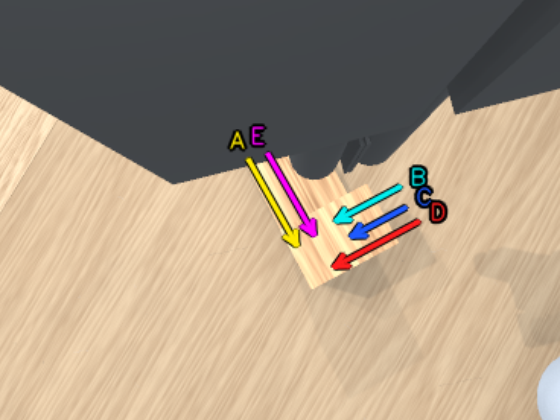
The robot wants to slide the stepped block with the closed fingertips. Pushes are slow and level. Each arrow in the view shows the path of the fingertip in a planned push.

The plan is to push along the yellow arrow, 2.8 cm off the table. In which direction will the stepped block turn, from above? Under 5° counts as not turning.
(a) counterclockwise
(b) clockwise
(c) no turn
a

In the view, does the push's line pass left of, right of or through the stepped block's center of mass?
Left of it

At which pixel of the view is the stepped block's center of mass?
(323, 224)

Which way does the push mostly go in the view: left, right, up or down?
down

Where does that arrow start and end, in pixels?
From (248, 159) to (296, 244)
